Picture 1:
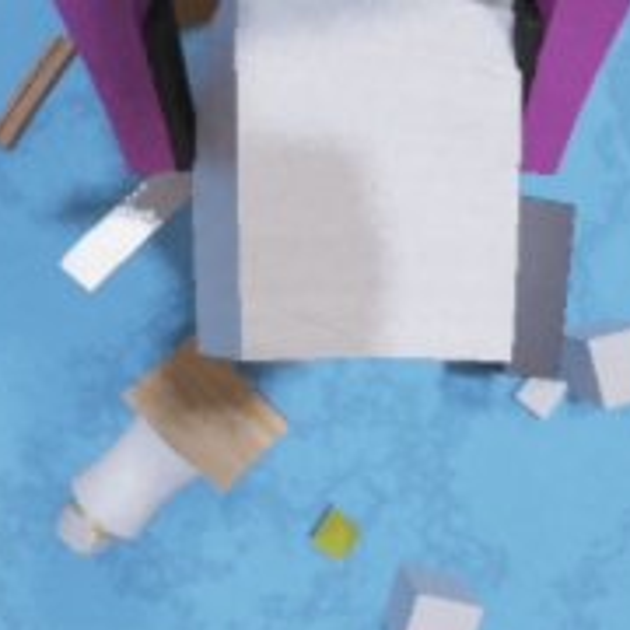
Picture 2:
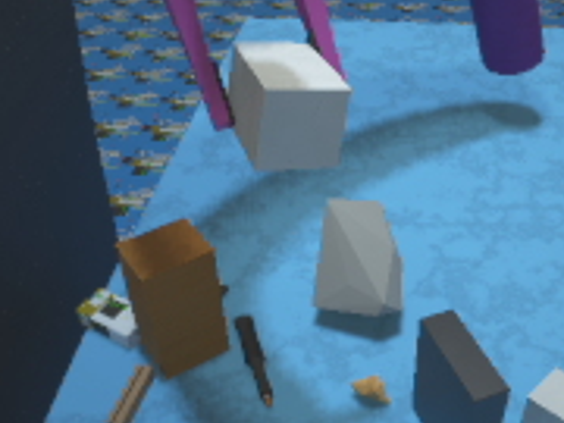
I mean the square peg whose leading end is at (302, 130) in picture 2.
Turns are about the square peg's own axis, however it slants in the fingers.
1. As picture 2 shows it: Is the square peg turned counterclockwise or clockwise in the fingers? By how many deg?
clockwise, 18 degrees
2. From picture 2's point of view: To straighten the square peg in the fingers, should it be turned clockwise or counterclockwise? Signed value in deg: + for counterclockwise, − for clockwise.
18
